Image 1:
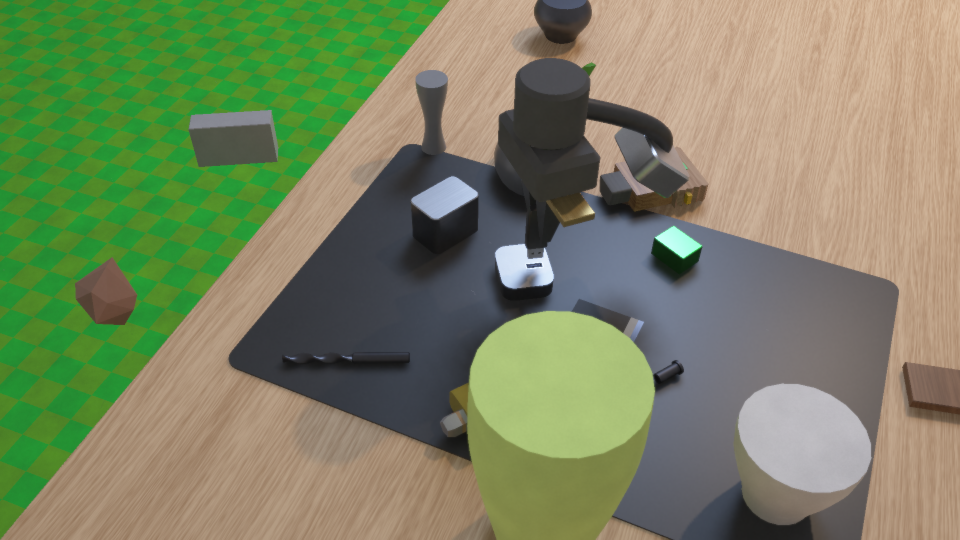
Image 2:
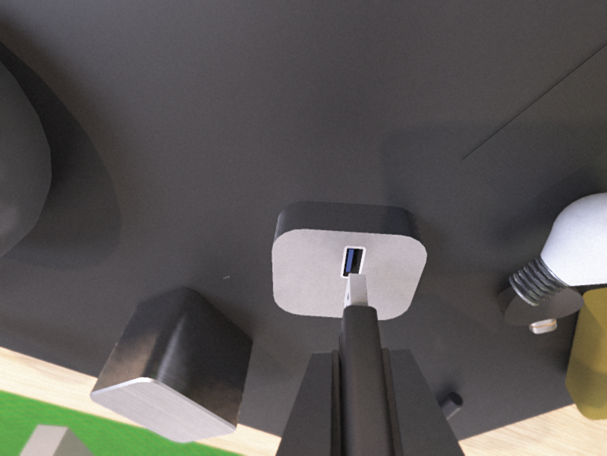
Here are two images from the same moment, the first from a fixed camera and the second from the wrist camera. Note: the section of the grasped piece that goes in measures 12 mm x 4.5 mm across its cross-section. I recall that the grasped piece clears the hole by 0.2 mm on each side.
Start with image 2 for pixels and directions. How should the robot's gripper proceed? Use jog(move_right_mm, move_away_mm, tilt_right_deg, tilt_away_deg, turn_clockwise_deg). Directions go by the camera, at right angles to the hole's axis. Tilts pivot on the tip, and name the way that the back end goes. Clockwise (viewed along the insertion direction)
jog(0.0, 0.0, 0, 0, 0)
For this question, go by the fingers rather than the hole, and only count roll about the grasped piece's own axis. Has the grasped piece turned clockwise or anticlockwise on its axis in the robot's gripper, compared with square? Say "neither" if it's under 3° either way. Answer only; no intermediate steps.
clockwise
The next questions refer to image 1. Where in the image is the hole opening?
(534, 265)
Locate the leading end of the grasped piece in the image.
(535, 256)
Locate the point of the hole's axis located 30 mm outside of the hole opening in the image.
(536, 236)
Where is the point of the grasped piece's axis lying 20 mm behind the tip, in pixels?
(536, 237)
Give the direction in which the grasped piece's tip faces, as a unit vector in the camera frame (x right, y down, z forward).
[-0.01, 0.70, 0.71]
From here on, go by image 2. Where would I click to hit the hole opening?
(352, 263)
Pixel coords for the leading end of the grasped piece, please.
(354, 287)
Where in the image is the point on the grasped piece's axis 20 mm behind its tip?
(358, 352)
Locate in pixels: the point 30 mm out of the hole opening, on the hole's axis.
(358, 354)
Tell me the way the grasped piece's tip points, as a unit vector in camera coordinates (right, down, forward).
[0.05, -0.64, 0.77]
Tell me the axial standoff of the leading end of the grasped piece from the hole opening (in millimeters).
9.6
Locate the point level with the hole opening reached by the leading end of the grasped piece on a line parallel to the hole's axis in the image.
(352, 263)
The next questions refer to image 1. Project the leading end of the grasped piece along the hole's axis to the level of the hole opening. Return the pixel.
(534, 265)
